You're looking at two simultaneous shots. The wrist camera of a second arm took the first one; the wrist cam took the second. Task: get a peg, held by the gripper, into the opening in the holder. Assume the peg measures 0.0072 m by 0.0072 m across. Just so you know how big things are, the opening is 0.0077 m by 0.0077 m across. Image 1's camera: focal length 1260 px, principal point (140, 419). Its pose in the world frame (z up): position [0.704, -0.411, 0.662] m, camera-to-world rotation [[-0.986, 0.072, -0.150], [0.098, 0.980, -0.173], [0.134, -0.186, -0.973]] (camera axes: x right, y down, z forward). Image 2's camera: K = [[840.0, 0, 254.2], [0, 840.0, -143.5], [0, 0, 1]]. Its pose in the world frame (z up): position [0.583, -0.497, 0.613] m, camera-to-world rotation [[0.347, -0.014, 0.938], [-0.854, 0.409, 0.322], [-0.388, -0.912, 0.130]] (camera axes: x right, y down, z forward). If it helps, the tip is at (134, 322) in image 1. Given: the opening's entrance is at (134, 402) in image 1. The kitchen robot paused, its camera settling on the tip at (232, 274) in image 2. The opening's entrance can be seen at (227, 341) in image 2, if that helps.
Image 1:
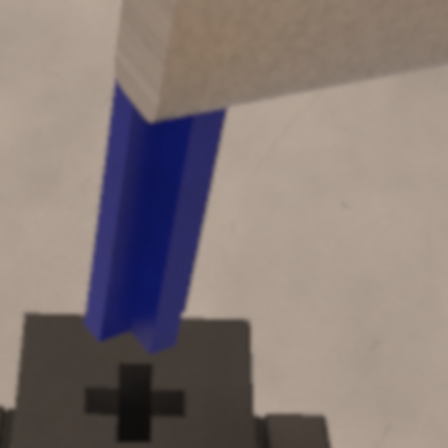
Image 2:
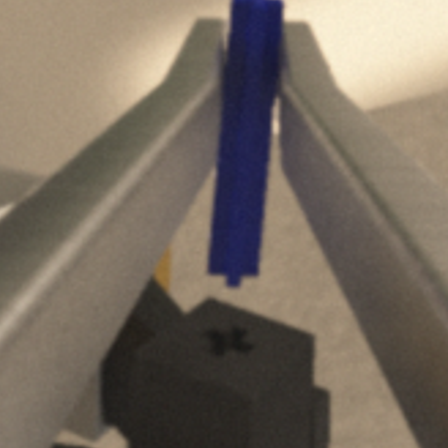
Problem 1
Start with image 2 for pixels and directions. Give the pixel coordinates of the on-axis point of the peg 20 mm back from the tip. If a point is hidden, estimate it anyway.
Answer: (245, 136)
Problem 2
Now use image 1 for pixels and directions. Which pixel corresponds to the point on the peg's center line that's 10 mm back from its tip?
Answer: (153, 210)
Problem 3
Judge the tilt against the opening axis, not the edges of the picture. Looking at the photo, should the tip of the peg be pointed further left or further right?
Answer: It should be pointed further right.
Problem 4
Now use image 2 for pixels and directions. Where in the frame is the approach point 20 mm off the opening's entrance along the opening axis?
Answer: (236, 194)
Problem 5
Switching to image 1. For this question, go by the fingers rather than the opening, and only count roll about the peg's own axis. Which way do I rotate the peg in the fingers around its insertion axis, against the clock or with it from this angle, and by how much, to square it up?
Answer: With the clock, 3°
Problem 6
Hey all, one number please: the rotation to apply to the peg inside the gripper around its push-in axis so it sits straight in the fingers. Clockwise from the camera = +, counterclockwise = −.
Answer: 3°
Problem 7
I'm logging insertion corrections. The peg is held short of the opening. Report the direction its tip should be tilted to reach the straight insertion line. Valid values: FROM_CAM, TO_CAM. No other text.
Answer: FROM_CAM
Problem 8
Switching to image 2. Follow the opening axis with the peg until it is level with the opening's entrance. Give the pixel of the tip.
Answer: (228, 340)
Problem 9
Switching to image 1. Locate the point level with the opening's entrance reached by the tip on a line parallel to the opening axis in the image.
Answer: (132, 401)
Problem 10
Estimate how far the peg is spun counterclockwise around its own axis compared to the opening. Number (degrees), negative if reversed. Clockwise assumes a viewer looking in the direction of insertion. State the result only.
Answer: 33
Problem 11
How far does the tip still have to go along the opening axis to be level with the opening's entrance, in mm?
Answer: 9.0 mm
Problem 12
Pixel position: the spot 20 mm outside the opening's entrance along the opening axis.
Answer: (140, 208)
